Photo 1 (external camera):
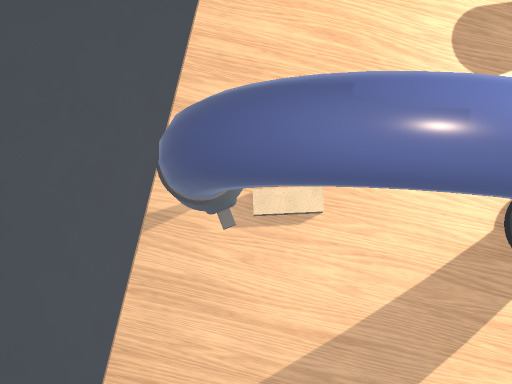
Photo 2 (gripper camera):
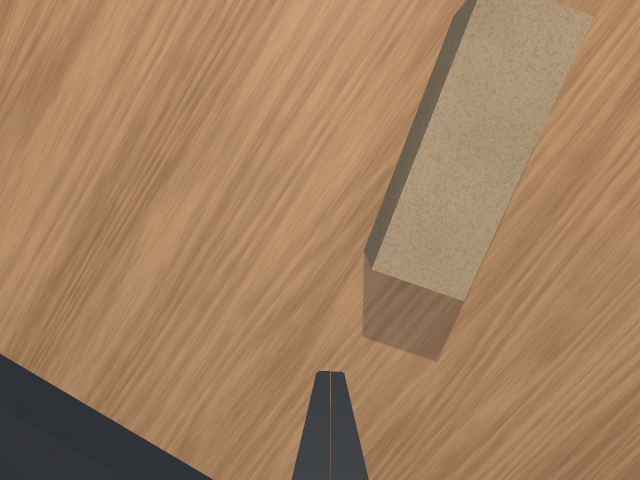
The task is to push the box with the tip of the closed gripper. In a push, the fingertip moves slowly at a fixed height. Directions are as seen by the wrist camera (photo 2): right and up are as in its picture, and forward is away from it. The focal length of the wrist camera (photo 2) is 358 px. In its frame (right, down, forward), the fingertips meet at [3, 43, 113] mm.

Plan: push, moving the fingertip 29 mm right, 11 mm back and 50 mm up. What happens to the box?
It slides along with almost no turn.

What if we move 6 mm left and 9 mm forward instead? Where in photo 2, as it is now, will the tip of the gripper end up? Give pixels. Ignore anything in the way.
[311, 366]

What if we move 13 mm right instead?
[371, 376]
